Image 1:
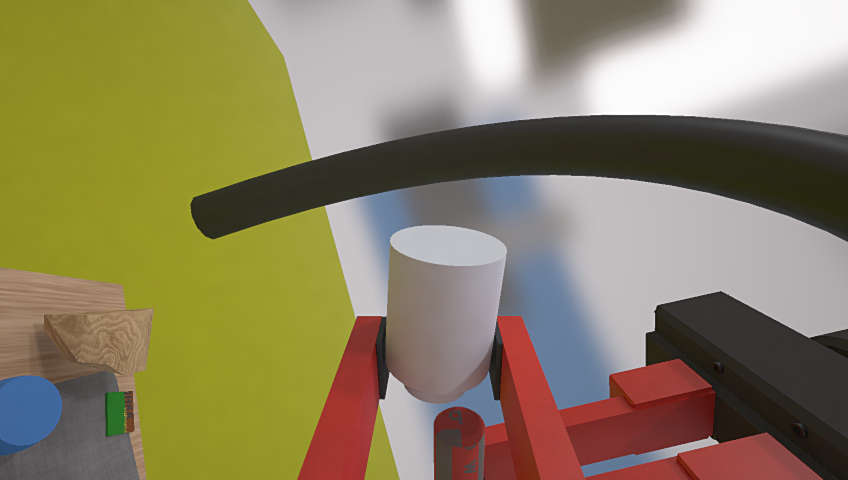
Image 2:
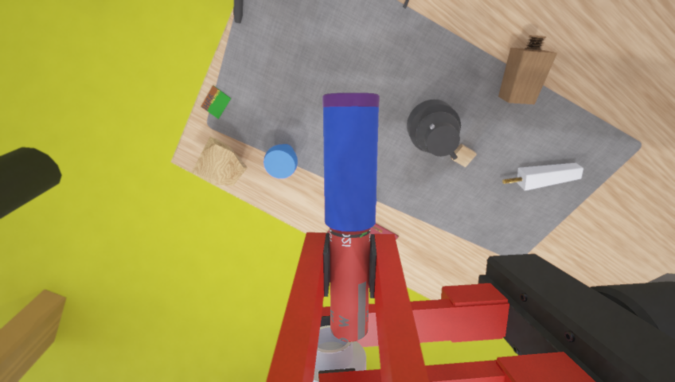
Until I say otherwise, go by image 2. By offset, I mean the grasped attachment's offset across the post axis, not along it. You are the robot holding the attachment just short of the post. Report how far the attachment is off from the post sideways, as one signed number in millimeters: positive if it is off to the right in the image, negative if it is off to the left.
-9.6 mm

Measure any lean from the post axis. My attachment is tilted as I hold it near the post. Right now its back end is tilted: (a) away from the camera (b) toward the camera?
b

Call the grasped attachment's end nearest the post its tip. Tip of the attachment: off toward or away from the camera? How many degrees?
Away, 5.0°

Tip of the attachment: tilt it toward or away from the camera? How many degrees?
Toward, 5.0°

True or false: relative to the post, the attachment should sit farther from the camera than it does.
False
